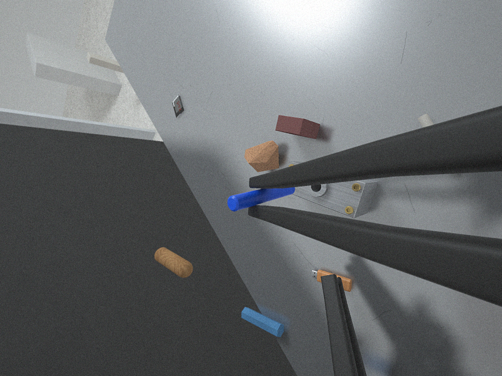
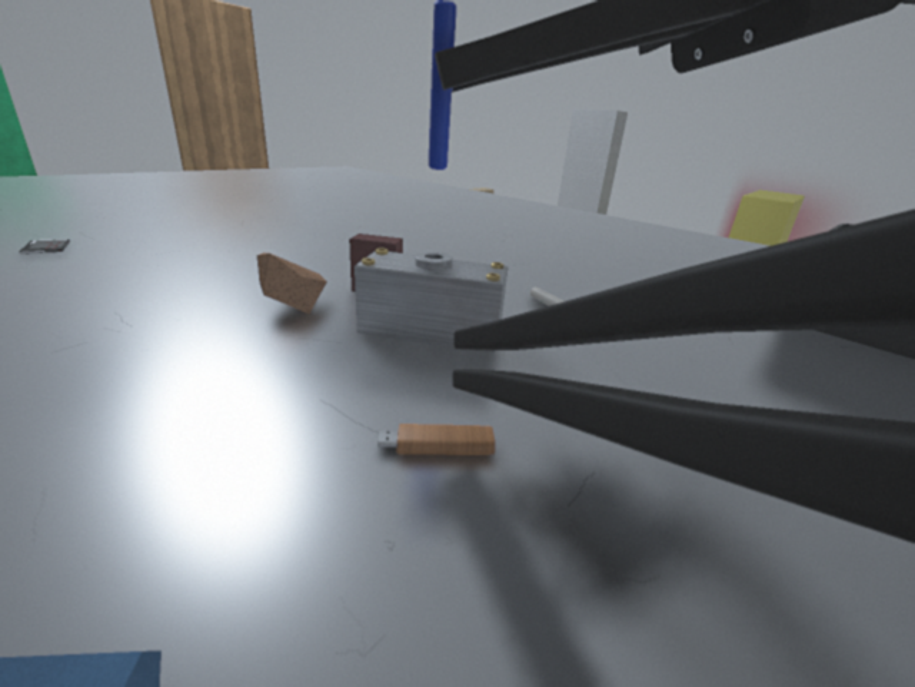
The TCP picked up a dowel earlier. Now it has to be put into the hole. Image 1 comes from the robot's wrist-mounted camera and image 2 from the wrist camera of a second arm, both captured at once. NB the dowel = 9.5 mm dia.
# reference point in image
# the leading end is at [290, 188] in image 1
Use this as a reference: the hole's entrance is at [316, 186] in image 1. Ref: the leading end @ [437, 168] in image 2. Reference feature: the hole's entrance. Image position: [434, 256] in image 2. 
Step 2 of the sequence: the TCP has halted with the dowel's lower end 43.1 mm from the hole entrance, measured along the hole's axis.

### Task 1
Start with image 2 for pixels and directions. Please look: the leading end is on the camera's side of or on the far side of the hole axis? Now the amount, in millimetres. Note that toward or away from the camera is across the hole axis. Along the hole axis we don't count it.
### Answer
Far side, 0.1 mm

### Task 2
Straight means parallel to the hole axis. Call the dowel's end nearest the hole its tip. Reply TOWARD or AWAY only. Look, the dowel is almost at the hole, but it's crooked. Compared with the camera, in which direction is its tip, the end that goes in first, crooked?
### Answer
AWAY

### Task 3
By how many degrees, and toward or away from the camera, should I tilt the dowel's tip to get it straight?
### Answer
6 degrees, toward the camera.
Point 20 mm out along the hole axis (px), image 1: [305, 187]
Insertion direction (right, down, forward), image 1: [0.66, -0.04, 0.75]
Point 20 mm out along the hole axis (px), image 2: [435, 217]
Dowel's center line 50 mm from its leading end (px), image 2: [443, 43]
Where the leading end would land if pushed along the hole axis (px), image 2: [433, 256]
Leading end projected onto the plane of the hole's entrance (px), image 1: [315, 186]

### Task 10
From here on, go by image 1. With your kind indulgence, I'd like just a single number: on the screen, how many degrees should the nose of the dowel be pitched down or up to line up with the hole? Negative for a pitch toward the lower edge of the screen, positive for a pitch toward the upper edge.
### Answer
-6°

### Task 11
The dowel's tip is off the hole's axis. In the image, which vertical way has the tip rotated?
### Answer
Up
